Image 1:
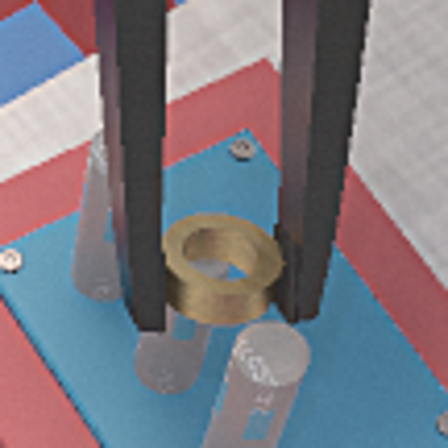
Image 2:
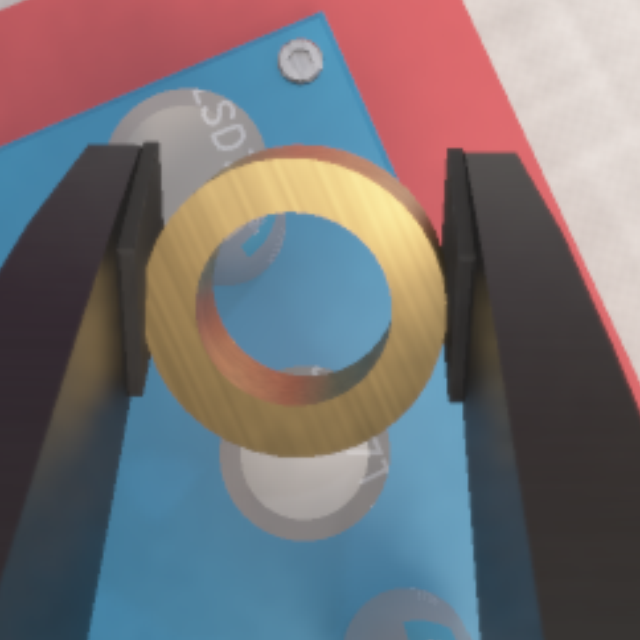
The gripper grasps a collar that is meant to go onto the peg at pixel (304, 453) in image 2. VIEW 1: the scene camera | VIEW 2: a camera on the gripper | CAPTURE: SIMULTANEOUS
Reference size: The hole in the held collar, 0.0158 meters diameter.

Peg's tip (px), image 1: [198, 244]
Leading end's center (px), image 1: [214, 285]
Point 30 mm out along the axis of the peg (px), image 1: [219, 160]
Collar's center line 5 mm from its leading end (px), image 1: [218, 266]
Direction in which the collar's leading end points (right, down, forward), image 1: [-0.07, 0.66, 0.75]
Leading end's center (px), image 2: [304, 285]
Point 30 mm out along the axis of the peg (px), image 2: [295, 473]
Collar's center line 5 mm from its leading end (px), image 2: [298, 299]
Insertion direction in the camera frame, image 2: [-0.02, 0.19, 0.98]
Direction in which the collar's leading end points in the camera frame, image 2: [0.07, -0.10, 0.99]
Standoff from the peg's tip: 7.5 mm
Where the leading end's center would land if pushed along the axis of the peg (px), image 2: [306, 291]
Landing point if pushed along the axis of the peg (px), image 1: [208, 304]
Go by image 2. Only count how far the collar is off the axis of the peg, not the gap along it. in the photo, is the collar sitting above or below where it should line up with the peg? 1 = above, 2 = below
1
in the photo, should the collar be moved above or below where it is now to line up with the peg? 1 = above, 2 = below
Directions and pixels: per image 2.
2
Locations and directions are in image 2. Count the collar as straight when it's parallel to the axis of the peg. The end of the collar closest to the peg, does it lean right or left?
It leans right.
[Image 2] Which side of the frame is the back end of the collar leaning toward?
Left
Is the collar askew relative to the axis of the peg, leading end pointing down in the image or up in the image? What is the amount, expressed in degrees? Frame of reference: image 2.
17 degrees up
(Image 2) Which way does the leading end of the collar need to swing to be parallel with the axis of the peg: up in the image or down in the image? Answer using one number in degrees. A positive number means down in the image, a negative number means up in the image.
17
